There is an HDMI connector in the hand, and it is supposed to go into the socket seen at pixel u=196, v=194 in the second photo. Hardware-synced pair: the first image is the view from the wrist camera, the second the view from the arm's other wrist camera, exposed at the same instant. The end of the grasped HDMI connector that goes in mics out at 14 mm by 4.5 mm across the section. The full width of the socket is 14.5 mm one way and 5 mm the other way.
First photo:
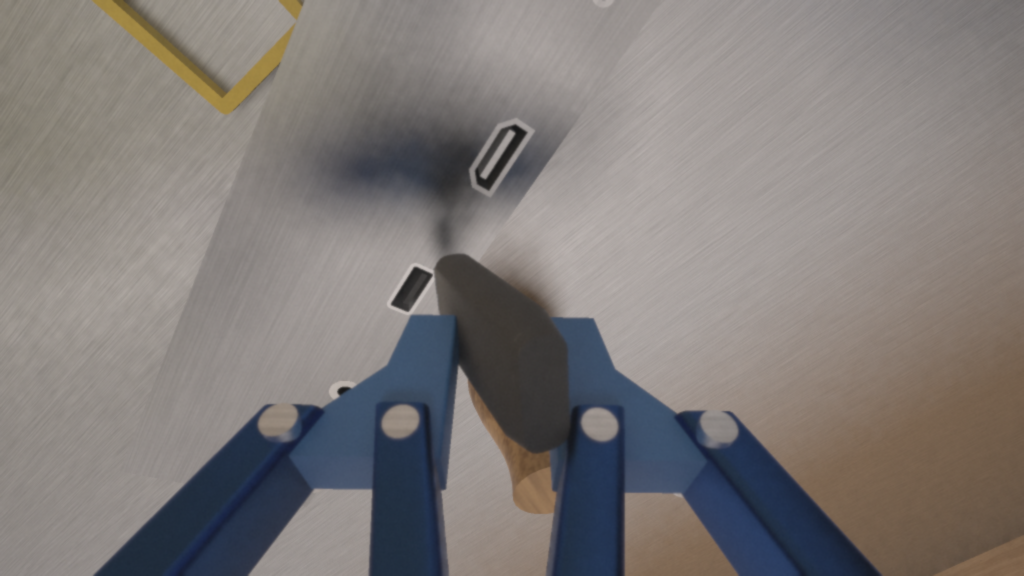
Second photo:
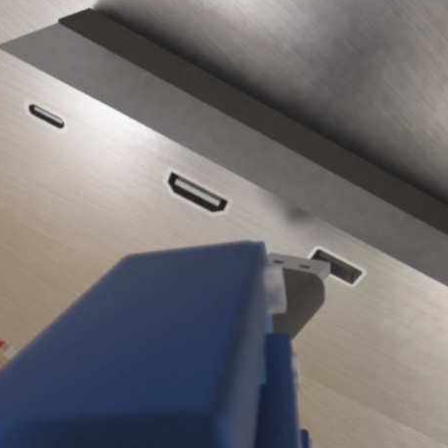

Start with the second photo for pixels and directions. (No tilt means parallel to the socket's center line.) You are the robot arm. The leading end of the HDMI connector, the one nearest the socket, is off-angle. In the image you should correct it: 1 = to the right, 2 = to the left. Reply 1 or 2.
2
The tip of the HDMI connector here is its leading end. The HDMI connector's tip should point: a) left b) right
a
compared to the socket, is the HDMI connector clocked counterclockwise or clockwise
counterclockwise
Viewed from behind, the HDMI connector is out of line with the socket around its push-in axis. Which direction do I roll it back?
Clockwise
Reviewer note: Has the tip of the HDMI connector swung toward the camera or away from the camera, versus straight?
The tip has swung 4.4° away from the camera.
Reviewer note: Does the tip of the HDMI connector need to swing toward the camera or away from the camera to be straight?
The tip needs to swing 4.4° toward the camera.
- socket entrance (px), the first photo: (497,156)
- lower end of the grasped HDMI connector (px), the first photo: (446,289)
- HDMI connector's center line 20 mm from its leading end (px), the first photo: (475,320)
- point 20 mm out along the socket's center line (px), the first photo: (513,194)
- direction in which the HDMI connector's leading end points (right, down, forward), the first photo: [-0.38, -0.27, 0.89]
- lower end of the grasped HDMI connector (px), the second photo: (300,266)
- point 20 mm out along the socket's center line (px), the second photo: (164,243)
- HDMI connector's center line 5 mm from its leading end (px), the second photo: (290,275)
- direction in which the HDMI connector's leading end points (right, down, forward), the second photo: [0.50, -0.37, 0.78]
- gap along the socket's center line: 10 mm
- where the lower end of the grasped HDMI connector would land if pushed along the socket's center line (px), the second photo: (306,239)
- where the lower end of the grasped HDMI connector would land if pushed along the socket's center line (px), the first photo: (444,264)
